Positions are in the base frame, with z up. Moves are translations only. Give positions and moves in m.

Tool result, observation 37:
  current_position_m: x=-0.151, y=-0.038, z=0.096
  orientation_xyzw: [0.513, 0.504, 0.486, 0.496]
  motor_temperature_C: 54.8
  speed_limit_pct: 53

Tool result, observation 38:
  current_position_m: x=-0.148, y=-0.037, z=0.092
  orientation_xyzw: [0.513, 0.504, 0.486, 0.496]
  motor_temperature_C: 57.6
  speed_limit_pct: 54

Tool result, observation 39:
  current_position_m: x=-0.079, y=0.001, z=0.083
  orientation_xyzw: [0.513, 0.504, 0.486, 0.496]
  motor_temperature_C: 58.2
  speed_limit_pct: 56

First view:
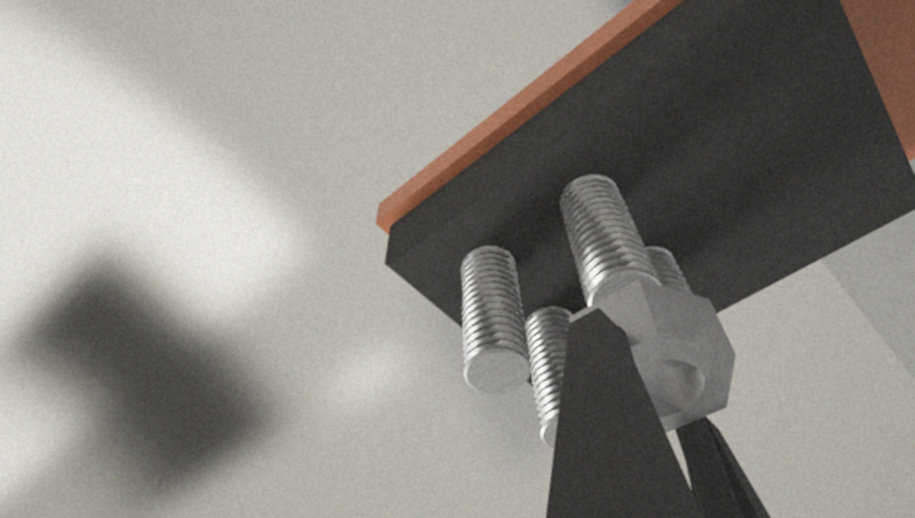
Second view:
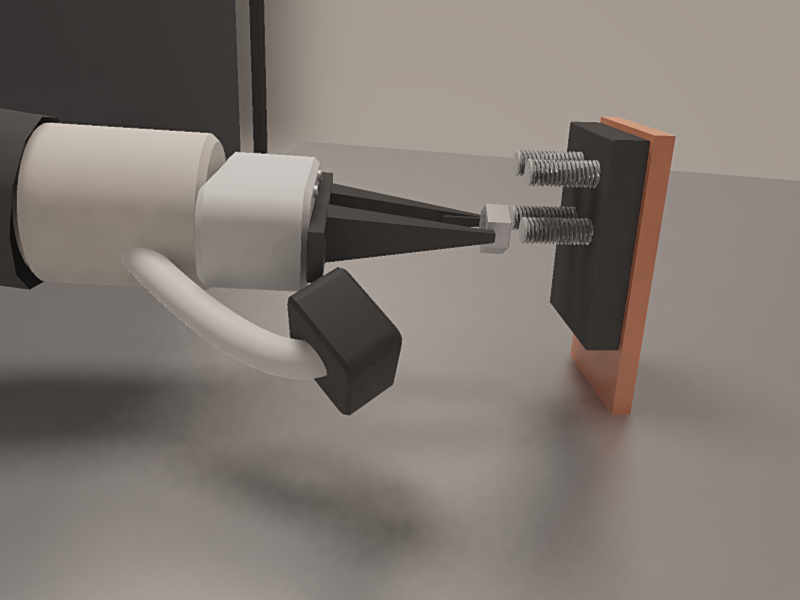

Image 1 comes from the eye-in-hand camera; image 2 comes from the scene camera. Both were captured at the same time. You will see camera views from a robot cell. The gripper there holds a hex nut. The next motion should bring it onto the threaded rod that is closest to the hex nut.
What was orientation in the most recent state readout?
[0.513, 0.504, 0.486, 0.496]

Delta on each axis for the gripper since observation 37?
x=0.072, y=0.039, z=-0.013
